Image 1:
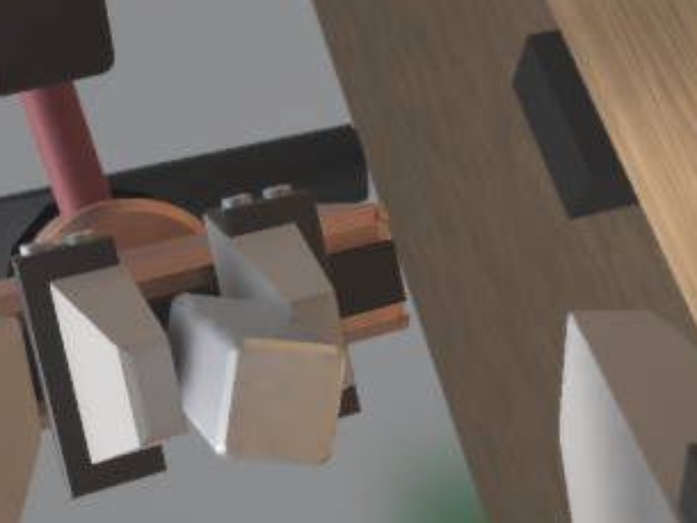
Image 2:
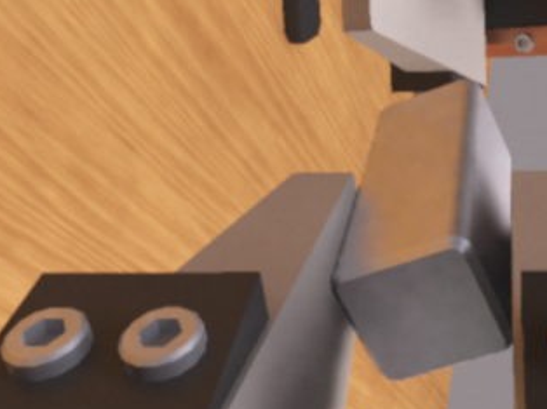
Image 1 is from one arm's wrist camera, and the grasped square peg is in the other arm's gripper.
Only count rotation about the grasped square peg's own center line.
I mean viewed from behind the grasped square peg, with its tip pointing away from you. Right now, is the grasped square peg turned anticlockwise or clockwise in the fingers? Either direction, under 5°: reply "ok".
Anticlockwise
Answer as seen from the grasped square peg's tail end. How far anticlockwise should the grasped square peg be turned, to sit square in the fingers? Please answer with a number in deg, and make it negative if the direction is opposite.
-20
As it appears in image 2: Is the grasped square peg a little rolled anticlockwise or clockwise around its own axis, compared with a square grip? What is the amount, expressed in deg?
Anticlockwise, 20°
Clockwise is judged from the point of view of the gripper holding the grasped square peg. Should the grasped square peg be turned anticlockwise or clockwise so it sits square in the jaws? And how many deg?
Clockwise, 20°
